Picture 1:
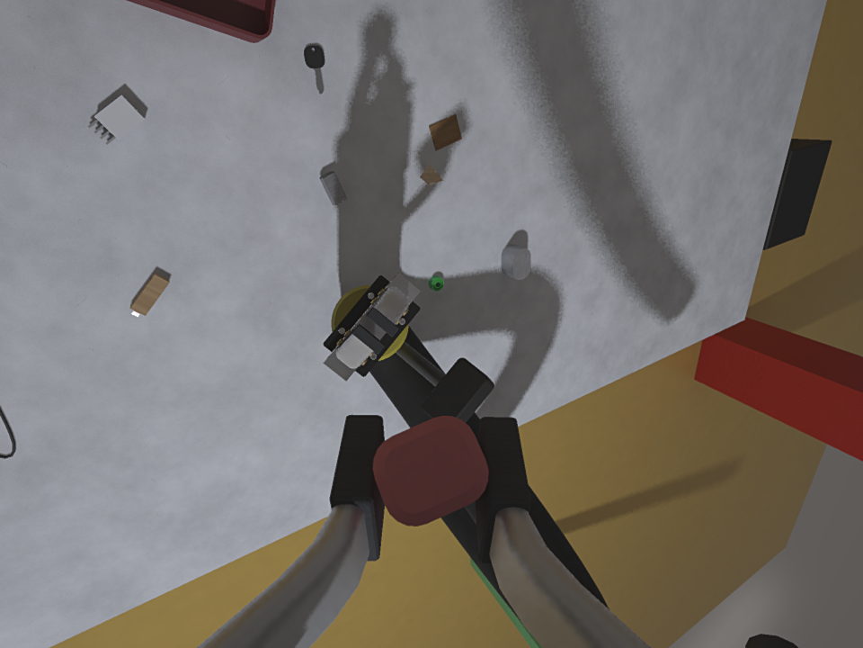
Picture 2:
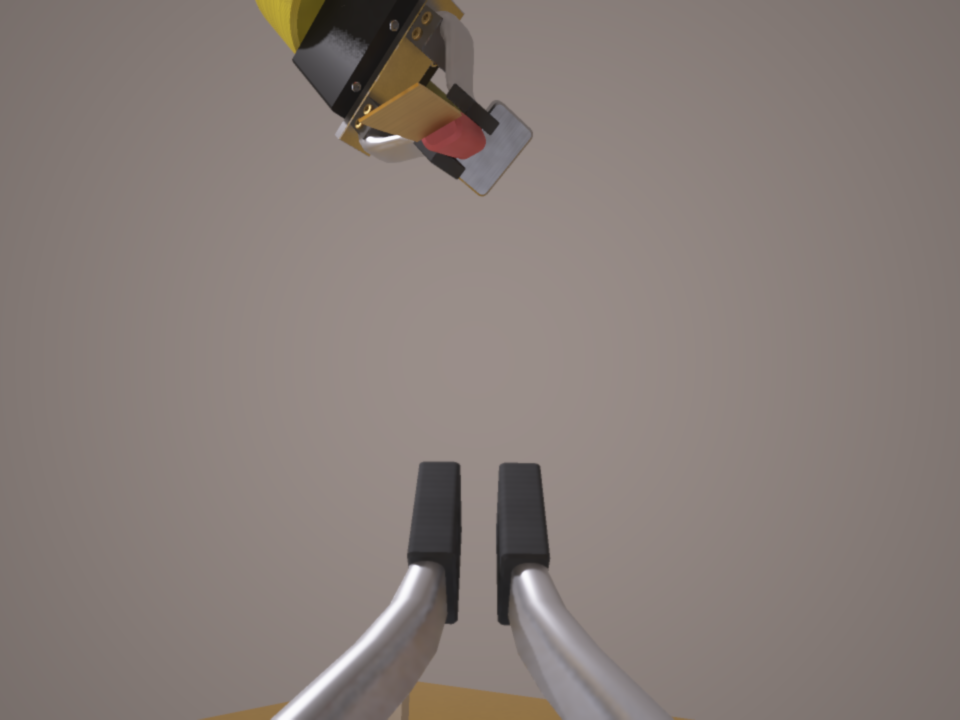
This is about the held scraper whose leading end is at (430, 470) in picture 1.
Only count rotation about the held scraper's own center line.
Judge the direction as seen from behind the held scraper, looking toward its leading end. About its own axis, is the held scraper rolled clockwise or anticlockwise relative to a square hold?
anticlockwise

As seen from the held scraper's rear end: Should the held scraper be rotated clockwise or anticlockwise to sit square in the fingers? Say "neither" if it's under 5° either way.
clockwise

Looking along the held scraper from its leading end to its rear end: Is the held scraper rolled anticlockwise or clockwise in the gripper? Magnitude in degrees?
clockwise, 24°
